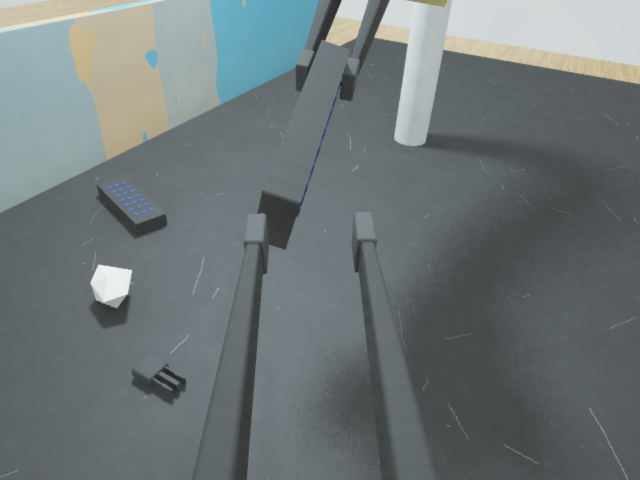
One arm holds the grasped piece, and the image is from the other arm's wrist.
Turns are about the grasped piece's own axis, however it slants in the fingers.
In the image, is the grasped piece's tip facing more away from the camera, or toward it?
toward

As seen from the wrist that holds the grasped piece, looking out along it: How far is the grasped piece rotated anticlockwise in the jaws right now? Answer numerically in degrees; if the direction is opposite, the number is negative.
10
